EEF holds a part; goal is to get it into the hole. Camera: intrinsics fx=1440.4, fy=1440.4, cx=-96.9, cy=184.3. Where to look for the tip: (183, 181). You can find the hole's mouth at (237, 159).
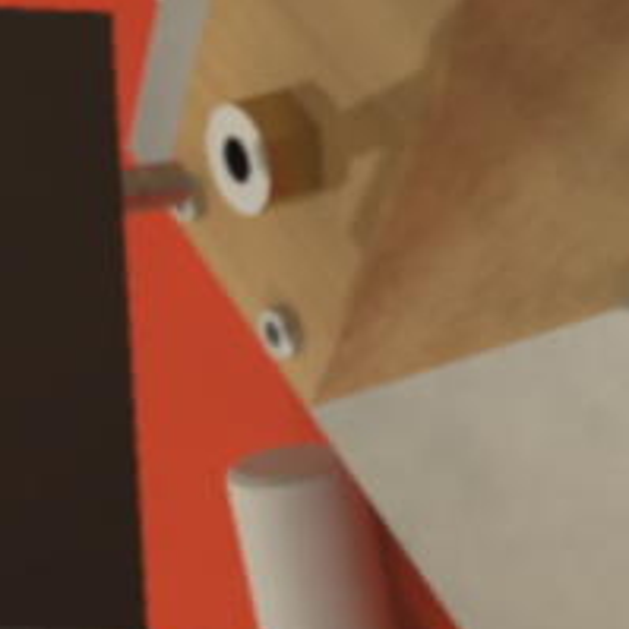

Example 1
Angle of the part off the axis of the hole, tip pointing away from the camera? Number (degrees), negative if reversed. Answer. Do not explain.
6
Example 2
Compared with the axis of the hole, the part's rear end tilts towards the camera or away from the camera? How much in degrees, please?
towards, 6°
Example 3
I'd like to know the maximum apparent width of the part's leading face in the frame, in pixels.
33 px
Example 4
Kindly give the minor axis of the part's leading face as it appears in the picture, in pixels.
18 px
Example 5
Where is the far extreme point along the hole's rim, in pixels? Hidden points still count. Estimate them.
(225, 163)
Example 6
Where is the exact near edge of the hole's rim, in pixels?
(249, 156)
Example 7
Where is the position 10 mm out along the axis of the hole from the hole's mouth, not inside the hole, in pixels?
(134, 186)
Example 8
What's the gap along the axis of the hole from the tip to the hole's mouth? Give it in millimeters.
5.7 mm
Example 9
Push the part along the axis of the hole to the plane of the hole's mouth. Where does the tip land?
(241, 166)
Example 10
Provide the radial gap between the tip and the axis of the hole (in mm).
0.8 mm
